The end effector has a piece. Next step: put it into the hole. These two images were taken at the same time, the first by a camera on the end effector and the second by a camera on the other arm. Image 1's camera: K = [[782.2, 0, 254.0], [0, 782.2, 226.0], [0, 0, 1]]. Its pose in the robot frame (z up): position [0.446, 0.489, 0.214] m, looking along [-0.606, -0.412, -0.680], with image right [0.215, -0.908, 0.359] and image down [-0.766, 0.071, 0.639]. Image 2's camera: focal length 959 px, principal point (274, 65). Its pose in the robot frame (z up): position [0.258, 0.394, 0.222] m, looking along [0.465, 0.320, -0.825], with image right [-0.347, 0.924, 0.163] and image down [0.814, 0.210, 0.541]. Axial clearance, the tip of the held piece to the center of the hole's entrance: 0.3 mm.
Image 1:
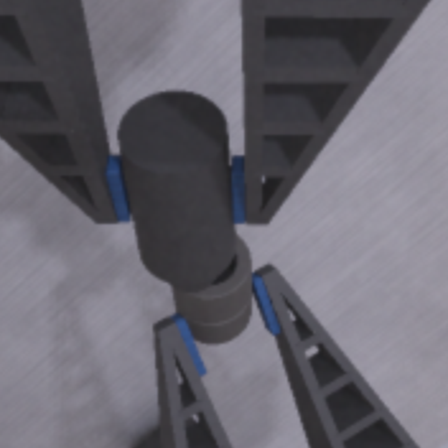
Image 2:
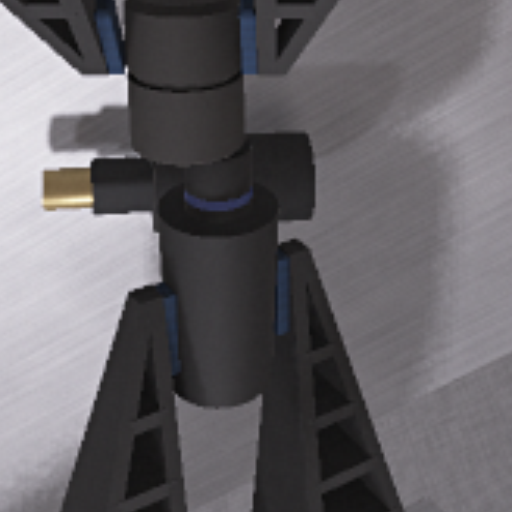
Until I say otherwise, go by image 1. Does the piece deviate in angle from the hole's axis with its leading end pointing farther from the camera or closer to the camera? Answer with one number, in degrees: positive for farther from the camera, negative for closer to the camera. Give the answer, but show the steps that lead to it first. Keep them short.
Leading end at (191, 271)
30 mm back along its center line: (179, 181)
If it were straight, that would be at (179, 185)
The difference has a component of 4.4 px farther from the camera
At about 4.69 px/mm, that's 4.4 / 4.69 = 0.9 mm
Its back end leans asin(0.9 / 30) = 2° that way, so its leading end points closer to the camera
Answer: -2

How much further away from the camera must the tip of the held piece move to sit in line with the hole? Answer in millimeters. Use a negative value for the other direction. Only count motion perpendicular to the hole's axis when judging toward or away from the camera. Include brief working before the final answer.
Image 1: leading end at (191, 271), hole at (209, 260)
Image 2: leading end at (217, 145), hole at (188, 141)
Let g be the gap along the axis, d the offset away from image 1's camera, and s the offset to the right in image 1
s ≈ -4.0 mm
In image 1 it looks -1.9 mm out along the axis: 0.51 g + 0.86 d + 0.02 s = -1.9
In image 2 it looks 0.7 mm out along the axis: 0.91 g - 0.39 d + 0.13 s = 0.7
Solving: g = 0.3 mm, d = -2.3 mm
Answer: 2.3

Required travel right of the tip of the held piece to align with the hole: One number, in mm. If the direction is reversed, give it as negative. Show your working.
Leading end at (191, 271), hole at (209, 260)
Gap along the axis ≈ 0.3 mm
Pushed straight in, it lands at (191, 272)
Its miss has a component of 19.3 px left
Scale that way ≈ 4.88 px/mm
Offset = 19.3 / 4.88 = 4.0 mm
Answer: 4.0
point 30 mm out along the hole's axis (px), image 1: (201, 173)
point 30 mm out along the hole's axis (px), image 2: (193, 307)
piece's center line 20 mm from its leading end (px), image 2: (218, 256)
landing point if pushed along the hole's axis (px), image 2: (217, 143)

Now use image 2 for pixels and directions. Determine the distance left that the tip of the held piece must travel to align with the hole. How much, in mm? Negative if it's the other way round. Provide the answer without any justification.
4.5

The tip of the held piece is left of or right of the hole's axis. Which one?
right
